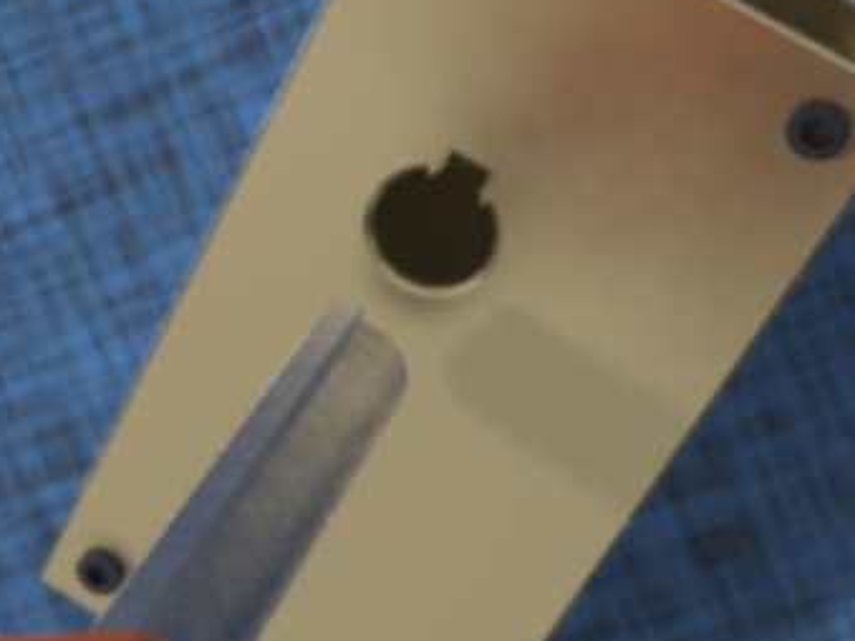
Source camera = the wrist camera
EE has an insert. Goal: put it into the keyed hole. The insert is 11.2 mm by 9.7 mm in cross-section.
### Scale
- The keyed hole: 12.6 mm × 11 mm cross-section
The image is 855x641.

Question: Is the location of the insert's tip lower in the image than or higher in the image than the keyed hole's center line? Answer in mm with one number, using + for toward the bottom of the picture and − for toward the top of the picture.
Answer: 8.0

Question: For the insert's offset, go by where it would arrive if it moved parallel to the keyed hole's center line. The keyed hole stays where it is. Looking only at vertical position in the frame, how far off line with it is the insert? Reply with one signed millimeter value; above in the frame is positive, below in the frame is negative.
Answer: -8.0 mm

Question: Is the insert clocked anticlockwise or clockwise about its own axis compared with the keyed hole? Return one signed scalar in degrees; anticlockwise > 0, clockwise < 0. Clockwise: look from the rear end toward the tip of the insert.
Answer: 28

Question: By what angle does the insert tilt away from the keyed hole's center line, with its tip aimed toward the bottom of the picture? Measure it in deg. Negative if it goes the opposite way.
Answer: -4

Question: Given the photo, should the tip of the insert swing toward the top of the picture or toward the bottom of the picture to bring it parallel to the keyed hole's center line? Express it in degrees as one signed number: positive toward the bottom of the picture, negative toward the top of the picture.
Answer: 4

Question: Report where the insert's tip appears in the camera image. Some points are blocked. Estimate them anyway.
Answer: (353, 367)

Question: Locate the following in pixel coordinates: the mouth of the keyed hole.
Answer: (431, 232)

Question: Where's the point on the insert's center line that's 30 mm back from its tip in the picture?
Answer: (224, 563)

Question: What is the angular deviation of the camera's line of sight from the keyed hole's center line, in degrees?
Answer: 24°

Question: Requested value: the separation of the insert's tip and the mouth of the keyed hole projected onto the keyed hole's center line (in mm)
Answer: 12.1 mm

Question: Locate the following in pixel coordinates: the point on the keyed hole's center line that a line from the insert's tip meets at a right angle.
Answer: (397, 282)

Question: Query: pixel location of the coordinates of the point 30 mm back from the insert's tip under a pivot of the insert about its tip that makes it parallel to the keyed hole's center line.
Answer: (239, 538)

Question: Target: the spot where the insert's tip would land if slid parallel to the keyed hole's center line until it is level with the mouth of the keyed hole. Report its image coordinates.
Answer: (389, 312)
